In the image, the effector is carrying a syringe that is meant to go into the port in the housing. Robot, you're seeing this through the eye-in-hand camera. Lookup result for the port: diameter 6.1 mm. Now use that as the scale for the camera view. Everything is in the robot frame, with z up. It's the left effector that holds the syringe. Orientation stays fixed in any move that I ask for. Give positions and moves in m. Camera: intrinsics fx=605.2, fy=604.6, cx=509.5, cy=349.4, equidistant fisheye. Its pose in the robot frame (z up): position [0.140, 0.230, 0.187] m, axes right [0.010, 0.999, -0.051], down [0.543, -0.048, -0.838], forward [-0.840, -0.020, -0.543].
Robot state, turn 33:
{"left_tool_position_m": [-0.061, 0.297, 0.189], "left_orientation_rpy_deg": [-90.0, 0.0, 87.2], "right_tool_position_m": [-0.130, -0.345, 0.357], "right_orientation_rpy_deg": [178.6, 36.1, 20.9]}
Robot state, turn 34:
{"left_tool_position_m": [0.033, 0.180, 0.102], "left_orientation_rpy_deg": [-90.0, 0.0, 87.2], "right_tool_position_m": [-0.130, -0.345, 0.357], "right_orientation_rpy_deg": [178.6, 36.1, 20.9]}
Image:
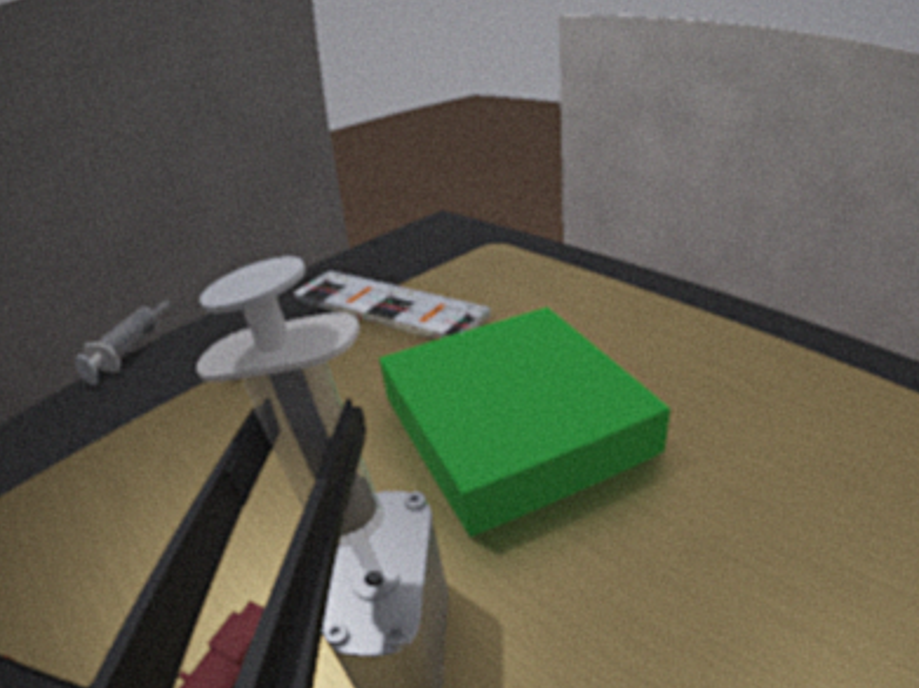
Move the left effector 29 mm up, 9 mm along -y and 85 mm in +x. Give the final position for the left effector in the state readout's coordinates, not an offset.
[0.118, 0.171, 0.131]
